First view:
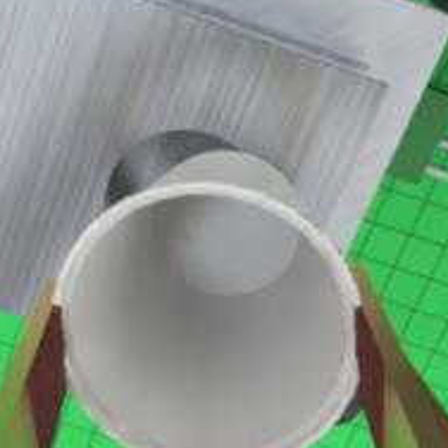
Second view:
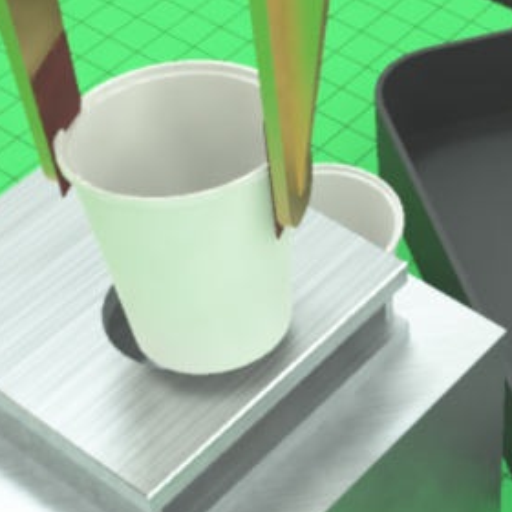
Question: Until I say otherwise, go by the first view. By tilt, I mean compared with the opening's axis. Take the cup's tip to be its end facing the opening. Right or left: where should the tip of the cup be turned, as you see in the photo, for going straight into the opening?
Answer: left
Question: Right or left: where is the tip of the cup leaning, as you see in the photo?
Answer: right
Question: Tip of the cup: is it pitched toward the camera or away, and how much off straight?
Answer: Away, 6°
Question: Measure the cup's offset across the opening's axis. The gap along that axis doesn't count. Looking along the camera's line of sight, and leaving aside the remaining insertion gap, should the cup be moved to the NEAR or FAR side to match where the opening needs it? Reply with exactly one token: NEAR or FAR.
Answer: NEAR
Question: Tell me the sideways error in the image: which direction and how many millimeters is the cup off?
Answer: Right, 9.9 mm
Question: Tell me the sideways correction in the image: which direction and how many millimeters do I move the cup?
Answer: Left, 9.9 mm
